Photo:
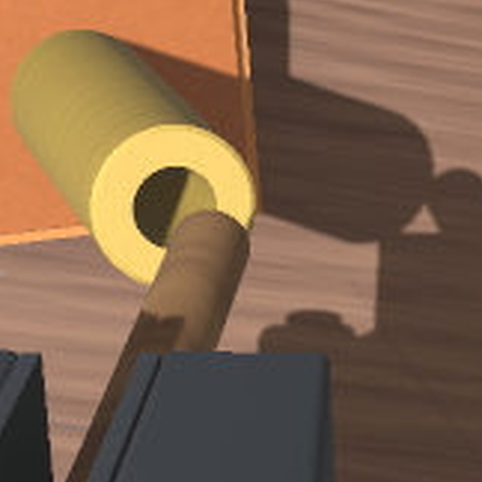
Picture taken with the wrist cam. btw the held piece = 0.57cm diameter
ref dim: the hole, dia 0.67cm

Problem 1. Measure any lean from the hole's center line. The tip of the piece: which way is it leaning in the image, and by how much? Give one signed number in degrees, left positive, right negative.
-20°
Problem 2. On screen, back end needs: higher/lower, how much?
Higher, 5°
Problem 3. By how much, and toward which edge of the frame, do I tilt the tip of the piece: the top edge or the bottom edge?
5° toward the bottom edge
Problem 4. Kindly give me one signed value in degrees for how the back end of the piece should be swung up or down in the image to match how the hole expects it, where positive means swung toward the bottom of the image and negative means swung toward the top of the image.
-5°
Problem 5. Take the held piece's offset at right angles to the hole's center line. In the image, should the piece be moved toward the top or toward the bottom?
Bottom
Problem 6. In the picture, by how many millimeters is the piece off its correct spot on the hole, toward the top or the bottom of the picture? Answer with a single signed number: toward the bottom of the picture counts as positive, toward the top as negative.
-1.3 mm
